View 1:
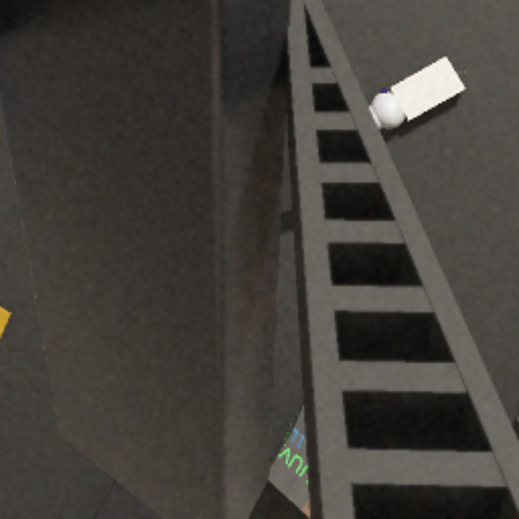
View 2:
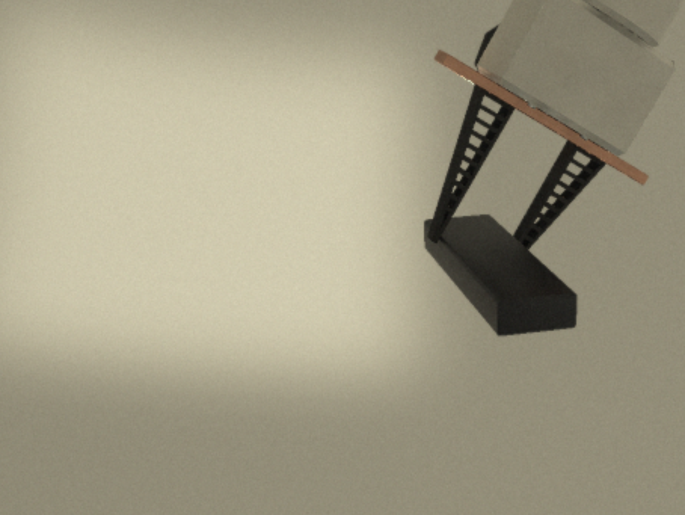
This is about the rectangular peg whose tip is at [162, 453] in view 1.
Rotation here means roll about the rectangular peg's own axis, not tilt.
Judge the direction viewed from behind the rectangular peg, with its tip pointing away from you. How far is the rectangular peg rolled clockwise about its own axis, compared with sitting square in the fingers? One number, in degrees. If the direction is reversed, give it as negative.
+32.0

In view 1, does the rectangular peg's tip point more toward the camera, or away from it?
away

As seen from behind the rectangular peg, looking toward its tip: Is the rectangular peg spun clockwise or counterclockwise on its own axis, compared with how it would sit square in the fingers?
clockwise
